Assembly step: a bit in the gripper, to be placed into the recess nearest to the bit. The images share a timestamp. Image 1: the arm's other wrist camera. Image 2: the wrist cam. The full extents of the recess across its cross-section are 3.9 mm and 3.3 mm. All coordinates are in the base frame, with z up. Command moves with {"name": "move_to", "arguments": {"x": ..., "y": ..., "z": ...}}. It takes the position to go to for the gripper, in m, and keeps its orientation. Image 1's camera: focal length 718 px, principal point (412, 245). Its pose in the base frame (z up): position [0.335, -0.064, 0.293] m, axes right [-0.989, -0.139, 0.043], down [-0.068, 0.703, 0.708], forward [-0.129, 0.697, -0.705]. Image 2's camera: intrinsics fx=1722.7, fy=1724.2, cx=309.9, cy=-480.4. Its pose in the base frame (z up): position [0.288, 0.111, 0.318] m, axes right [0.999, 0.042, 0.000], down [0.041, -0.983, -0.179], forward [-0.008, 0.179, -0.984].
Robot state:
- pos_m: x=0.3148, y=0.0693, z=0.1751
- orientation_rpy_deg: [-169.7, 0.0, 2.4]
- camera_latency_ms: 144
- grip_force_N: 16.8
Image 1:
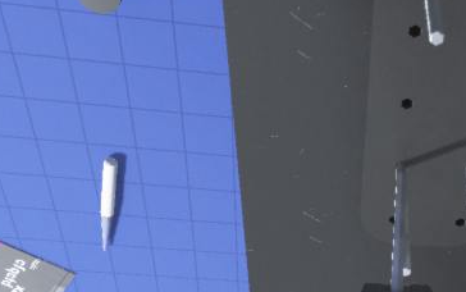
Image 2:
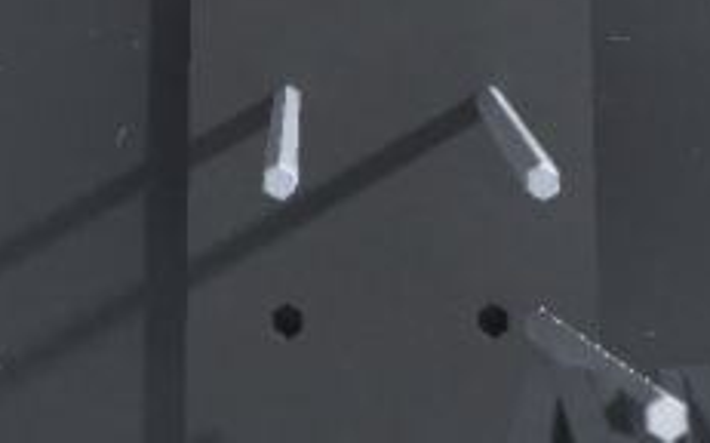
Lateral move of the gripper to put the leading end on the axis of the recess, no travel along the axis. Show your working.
Now at x=0.3148, y=0.0693, z=0.1751
Move by x=-0.0017, y=-0.0066, z=0.0000
x: 0.3148 - 0.0017 = 0.3131
y: 0.0693 - 0.0066 = 0.0627
z: 0.1751 + 0.0000 = 0.1751
So: {"name": "move_to", "arguments": {"x": 0.3131, "y": 0.0627, "z": 0.1751}}
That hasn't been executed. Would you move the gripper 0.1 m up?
{"name": "move_to", "arguments": {"x": 0.3148, "y": 0.0693, "z": 0.2751}}
